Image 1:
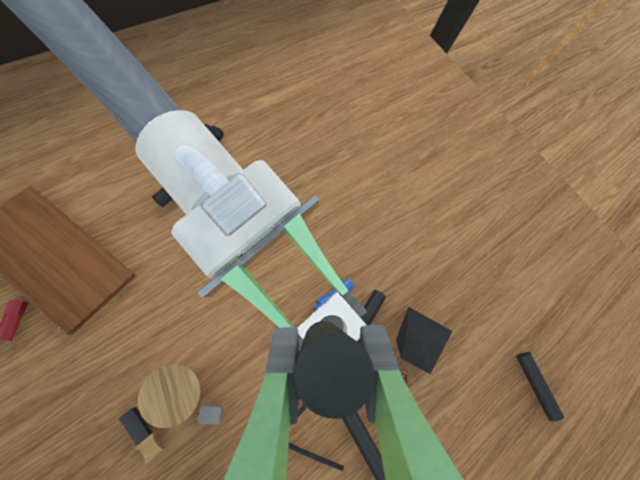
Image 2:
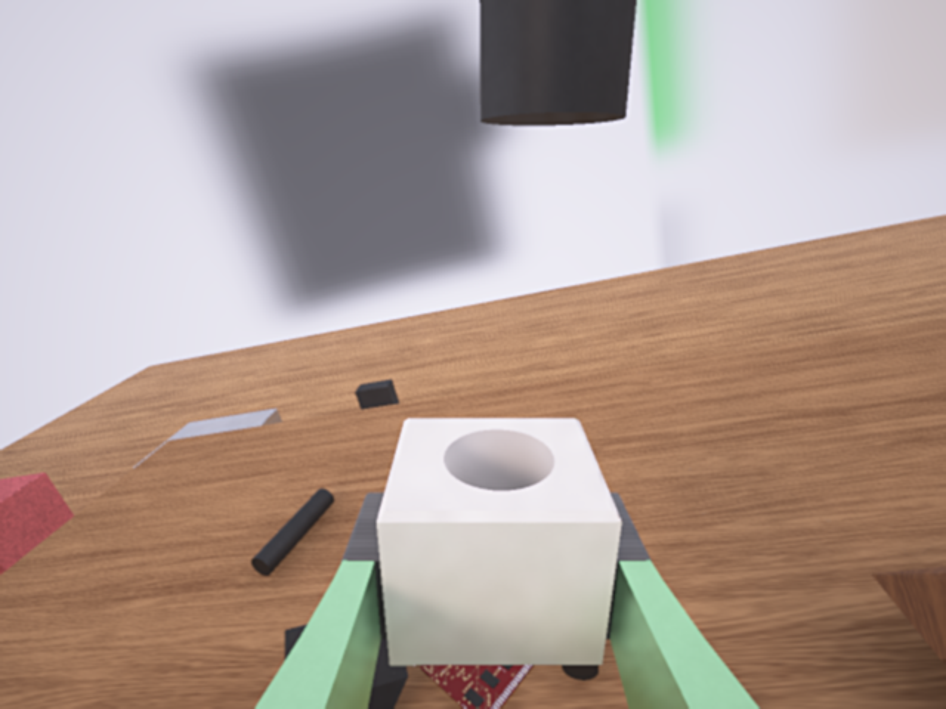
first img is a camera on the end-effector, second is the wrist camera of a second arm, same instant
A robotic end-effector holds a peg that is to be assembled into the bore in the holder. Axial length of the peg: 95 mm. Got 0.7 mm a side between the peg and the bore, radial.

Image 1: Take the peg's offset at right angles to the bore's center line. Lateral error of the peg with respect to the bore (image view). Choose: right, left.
Left
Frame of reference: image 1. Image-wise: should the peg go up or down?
Up
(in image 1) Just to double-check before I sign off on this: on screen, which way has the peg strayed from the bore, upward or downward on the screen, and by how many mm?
Downward, 1.0 mm
